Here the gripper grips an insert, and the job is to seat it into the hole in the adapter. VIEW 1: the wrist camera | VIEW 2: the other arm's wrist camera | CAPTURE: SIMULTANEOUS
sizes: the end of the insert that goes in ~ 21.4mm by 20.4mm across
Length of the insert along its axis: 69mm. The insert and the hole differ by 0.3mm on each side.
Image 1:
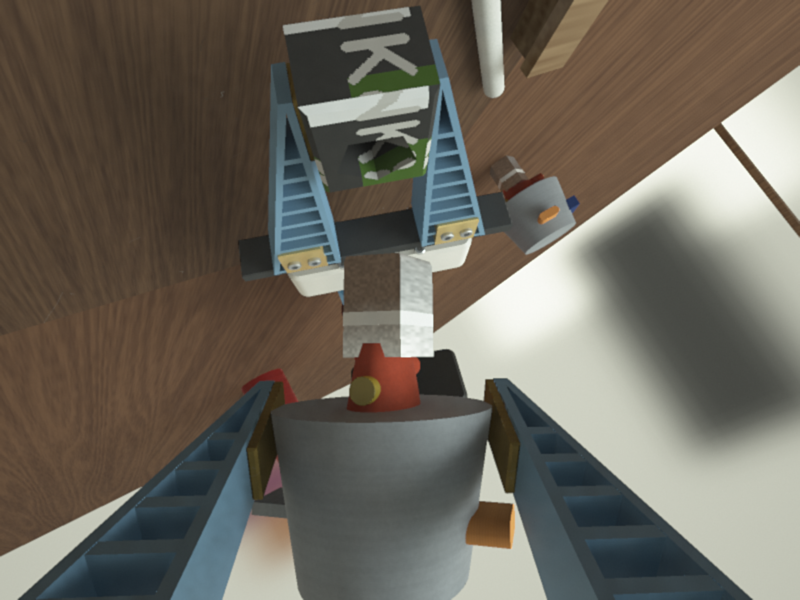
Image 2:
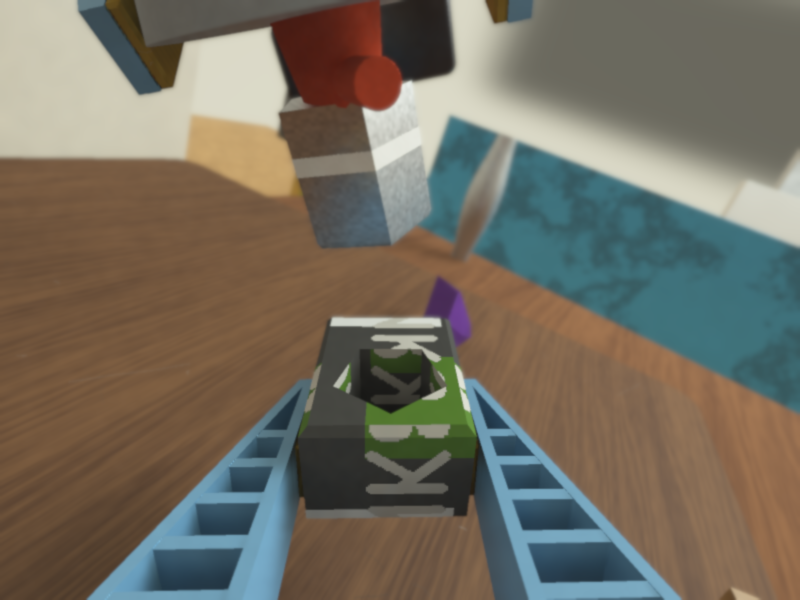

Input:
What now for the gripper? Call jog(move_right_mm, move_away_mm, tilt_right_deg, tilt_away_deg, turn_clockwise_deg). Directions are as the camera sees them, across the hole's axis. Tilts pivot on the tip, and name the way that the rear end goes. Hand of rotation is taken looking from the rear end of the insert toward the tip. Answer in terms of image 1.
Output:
jog(3.4, 5.6, 12, -4, 19)
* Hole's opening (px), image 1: (376, 159)
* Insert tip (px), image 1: (385, 261)
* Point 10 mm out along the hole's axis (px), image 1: (384, 194)
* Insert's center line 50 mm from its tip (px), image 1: (385, 479)
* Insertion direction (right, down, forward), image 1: [-0.21, -0.96, 0.19]
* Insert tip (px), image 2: (371, 225)
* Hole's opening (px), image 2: (390, 374)
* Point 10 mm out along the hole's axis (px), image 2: (391, 332)
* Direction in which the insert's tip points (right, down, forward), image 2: [0.17, 0.84, 0.52]
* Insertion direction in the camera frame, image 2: [-0.03, 0.90, 0.45]
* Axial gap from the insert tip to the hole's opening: 29.4 mm
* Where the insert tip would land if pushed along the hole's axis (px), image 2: (373, 359)
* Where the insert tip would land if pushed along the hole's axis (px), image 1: (361, 151)
